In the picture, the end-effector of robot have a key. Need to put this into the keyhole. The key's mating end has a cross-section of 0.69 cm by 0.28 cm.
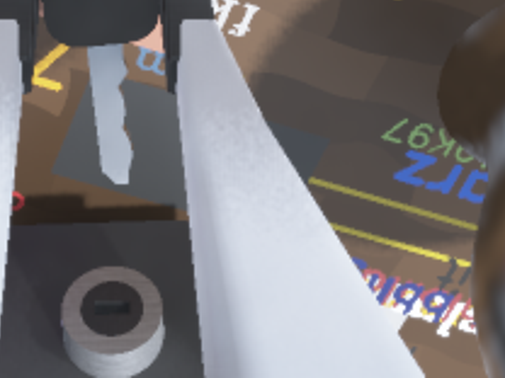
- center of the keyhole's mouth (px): (112, 308)
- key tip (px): (122, 179)
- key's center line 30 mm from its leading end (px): (104, 28)
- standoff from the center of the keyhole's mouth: 36 mm
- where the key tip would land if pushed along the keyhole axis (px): (128, 324)

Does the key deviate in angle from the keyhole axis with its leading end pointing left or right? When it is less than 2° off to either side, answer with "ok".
right

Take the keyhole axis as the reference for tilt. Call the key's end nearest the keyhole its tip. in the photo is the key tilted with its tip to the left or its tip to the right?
right

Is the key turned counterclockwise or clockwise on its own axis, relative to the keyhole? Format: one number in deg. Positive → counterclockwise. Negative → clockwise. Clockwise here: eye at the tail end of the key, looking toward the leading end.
0.0

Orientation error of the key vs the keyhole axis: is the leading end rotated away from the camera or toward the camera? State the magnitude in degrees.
toward, 9.8°

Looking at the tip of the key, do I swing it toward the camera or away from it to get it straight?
Away

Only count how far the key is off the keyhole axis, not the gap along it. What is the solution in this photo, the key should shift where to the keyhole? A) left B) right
A

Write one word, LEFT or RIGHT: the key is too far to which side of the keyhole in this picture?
RIGHT

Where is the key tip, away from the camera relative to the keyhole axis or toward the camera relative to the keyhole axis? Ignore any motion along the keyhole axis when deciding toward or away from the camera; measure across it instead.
toward

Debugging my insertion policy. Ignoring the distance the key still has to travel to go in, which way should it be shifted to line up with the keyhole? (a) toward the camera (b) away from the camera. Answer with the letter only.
b
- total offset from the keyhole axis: 5 mm
